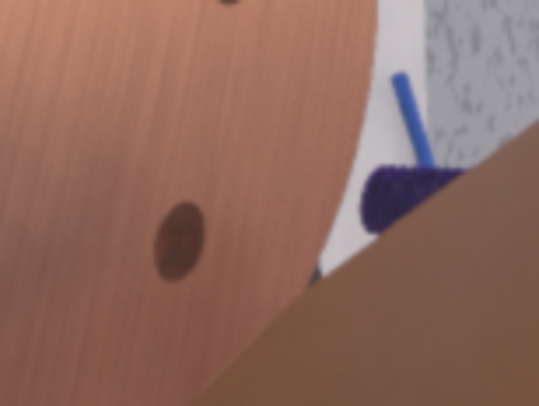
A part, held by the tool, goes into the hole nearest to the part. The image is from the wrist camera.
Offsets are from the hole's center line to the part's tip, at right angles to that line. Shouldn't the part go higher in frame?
No
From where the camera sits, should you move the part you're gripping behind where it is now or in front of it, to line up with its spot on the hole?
In front
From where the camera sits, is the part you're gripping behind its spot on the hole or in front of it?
Behind
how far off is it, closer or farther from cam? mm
farther, 11.0 mm
